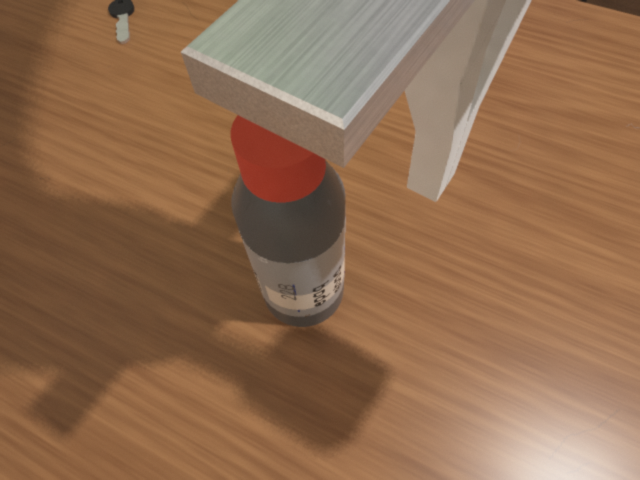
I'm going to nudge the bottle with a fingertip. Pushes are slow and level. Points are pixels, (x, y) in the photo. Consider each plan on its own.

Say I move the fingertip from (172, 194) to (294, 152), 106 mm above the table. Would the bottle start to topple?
Yes

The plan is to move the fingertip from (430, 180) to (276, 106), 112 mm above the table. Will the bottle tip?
Yes
